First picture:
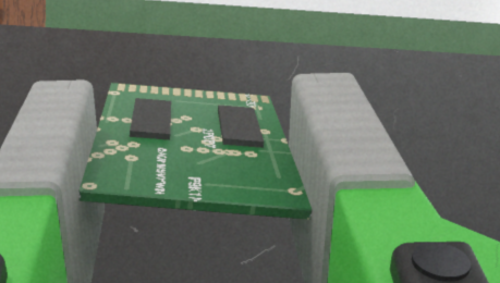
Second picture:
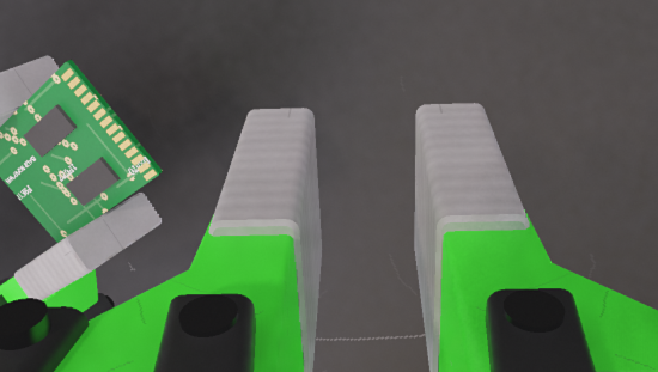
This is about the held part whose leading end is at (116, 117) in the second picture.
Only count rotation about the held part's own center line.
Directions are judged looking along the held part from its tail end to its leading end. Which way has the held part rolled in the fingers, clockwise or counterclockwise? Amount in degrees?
Clockwise, 7 degrees
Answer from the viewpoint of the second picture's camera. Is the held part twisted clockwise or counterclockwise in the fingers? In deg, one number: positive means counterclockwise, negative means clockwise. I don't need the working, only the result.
7
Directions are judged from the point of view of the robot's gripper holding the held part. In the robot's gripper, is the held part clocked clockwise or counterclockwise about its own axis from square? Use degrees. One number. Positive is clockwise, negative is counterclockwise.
7
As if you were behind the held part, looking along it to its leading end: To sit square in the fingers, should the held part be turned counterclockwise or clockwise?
Counterclockwise
